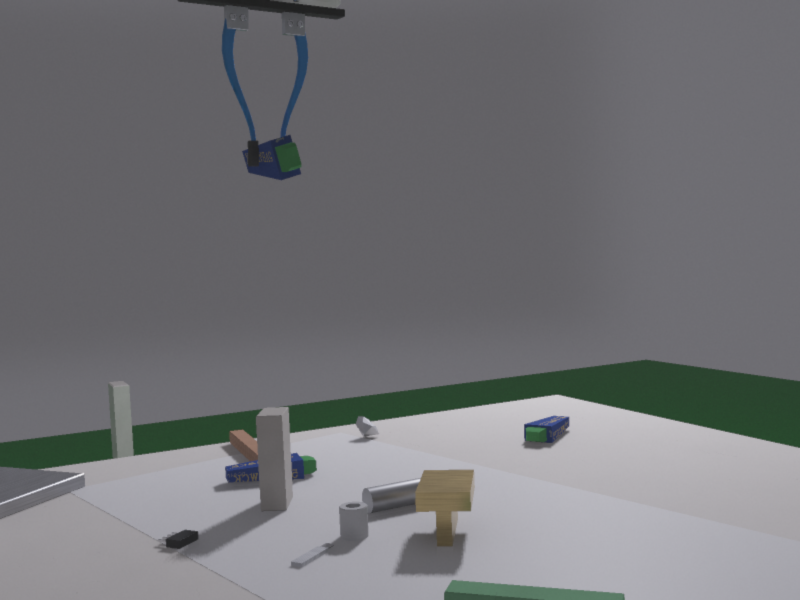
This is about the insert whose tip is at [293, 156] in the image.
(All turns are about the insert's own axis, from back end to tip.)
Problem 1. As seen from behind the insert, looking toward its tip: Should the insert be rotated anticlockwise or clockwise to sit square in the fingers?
Anticlockwise
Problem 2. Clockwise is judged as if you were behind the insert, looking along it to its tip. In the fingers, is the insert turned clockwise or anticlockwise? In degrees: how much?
16° clockwise
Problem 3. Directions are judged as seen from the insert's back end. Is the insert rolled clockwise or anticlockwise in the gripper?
Clockwise
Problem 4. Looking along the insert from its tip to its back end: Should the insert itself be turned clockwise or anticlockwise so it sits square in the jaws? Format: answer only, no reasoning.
Clockwise
